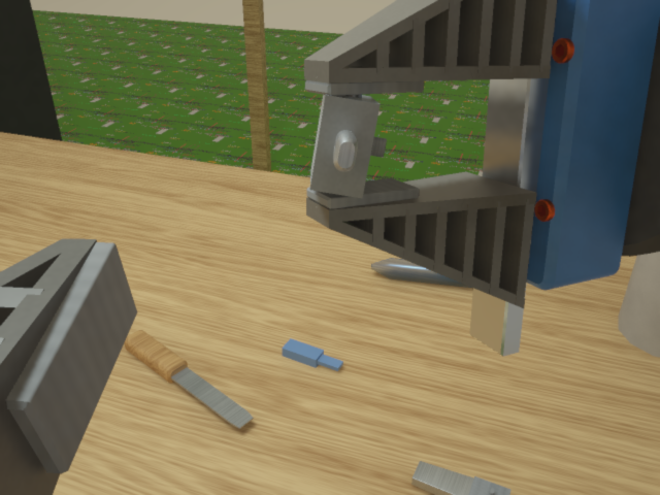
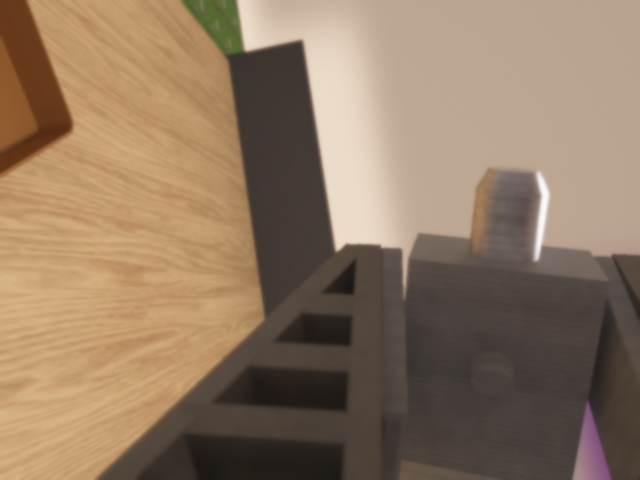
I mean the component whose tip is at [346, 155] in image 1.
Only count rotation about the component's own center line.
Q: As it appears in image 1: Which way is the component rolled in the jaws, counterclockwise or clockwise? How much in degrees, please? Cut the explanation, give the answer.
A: clockwise, 10°
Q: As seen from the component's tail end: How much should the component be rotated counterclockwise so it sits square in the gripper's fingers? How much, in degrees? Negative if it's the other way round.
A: -10
